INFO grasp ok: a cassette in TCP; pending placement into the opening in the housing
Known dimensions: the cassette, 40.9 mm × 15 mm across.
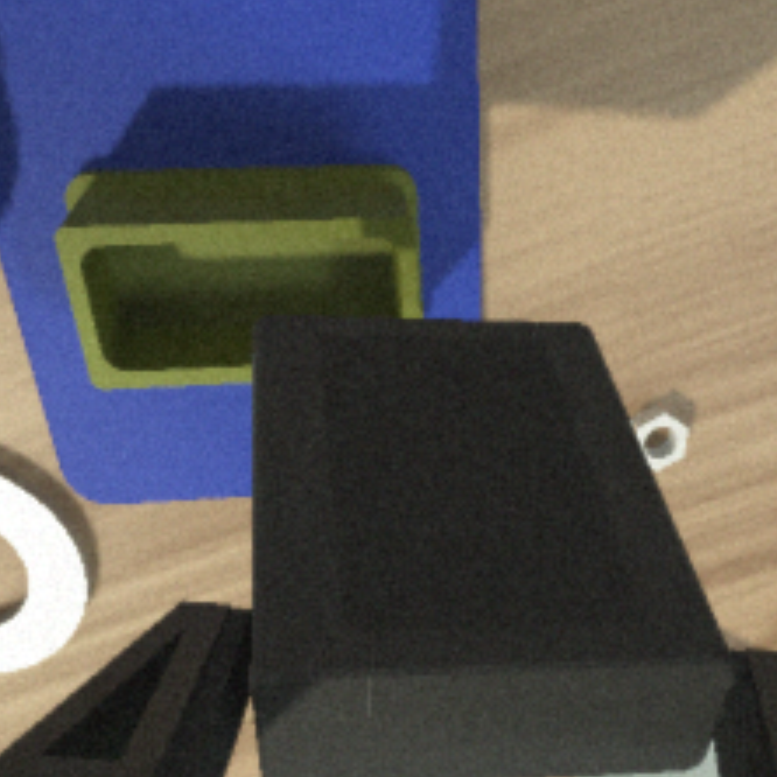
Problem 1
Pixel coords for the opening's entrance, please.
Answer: (249, 306)

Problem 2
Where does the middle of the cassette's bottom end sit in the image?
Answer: (426, 375)

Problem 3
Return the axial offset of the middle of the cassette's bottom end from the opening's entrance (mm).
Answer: 27.3 mm

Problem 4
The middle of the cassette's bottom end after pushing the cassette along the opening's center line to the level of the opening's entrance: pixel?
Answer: (409, 305)

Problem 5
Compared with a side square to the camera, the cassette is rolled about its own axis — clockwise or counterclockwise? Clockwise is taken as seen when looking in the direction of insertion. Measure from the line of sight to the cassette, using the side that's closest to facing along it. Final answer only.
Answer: Clockwise

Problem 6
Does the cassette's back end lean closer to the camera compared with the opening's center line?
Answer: No

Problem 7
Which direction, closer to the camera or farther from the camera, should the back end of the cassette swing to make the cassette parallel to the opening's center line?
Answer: Closer

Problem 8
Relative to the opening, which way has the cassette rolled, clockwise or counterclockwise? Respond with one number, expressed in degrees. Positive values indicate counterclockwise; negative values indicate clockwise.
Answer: -4

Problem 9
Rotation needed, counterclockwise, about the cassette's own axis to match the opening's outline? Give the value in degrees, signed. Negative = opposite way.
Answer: 4

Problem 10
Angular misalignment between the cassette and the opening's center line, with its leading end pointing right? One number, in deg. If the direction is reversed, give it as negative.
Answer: -1
